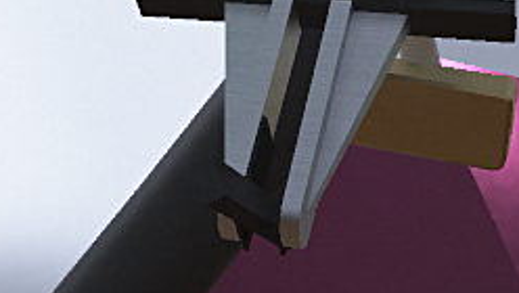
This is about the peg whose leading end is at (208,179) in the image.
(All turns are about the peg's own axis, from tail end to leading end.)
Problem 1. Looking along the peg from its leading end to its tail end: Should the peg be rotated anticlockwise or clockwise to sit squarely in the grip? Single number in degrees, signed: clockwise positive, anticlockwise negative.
29

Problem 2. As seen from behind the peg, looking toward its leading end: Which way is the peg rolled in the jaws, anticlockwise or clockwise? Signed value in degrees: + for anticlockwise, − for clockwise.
-29

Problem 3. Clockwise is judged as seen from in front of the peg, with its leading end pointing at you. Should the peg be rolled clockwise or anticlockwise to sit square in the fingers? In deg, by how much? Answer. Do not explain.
29° clockwise
